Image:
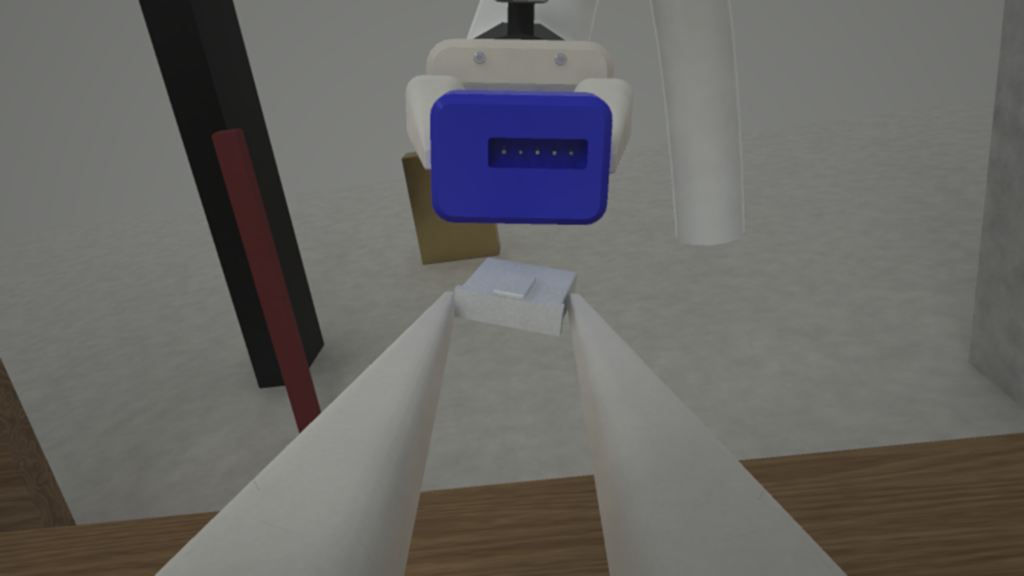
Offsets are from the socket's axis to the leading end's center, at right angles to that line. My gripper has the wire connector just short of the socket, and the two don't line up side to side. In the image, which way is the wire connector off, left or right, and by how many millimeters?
Left, 1.6 mm
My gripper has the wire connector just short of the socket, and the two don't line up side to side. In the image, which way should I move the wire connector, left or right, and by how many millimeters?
Right, 1.6 mm
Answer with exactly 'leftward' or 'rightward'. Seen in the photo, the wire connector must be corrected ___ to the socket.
rightward
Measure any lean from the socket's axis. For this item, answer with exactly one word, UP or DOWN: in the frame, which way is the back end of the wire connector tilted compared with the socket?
DOWN
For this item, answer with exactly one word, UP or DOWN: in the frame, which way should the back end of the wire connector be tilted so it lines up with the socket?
UP
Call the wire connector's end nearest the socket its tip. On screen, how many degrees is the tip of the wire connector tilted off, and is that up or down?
3°, up
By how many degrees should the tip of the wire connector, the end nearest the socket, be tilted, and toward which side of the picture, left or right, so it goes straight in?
14° to the left
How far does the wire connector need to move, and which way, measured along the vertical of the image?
31.0 mm toward the top
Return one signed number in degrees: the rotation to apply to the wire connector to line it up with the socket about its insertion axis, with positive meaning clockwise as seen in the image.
-4
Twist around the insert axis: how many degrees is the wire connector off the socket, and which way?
4°, clockwise
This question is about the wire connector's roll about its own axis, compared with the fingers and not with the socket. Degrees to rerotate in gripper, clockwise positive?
-4°
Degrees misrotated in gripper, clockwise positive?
+4°
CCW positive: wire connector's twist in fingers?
-4°
